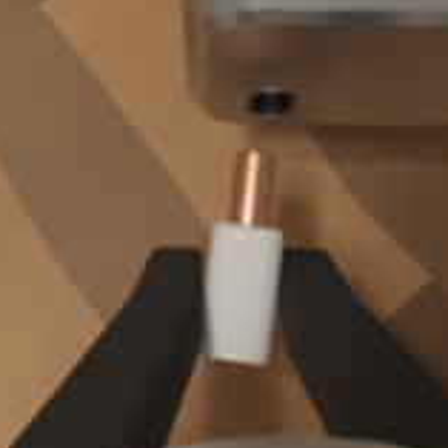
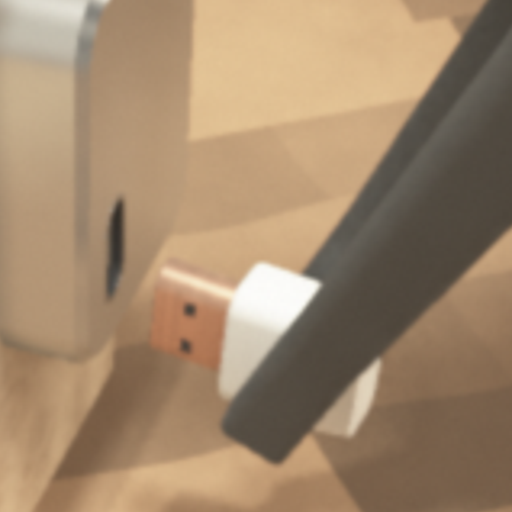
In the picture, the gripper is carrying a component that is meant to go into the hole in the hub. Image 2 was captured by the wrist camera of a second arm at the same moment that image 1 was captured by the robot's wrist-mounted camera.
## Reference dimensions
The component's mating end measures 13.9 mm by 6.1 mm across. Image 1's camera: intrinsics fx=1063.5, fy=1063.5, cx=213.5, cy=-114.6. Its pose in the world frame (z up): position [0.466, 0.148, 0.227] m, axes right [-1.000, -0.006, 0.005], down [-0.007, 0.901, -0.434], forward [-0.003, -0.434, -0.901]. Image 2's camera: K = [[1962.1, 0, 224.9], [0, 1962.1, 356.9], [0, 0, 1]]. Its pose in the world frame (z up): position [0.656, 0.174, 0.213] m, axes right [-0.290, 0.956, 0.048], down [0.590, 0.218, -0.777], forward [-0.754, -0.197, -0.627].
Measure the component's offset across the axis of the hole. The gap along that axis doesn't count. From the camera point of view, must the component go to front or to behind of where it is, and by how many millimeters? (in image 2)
To front, 1.3 mm
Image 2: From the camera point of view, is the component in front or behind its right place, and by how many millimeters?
Behind, 1.3 mm
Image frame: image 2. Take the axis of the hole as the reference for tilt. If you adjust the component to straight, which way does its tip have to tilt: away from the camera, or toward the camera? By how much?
Toward the camera, 3 degrees
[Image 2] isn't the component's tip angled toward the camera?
no
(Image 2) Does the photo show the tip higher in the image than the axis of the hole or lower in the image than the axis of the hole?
lower
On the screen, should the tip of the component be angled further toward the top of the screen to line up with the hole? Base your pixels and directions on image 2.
No
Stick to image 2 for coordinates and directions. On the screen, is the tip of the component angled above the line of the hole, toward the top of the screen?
Yes
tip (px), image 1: (255, 157)
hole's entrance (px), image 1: (271, 103)
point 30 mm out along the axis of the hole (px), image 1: (275, 308)
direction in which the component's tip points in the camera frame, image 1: [0.13, -0.92, 0.38]
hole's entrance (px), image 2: (115, 249)
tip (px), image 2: (161, 302)
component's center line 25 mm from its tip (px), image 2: (336, 365)
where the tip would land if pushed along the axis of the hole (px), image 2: (108, 290)
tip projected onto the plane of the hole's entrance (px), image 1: (254, 111)
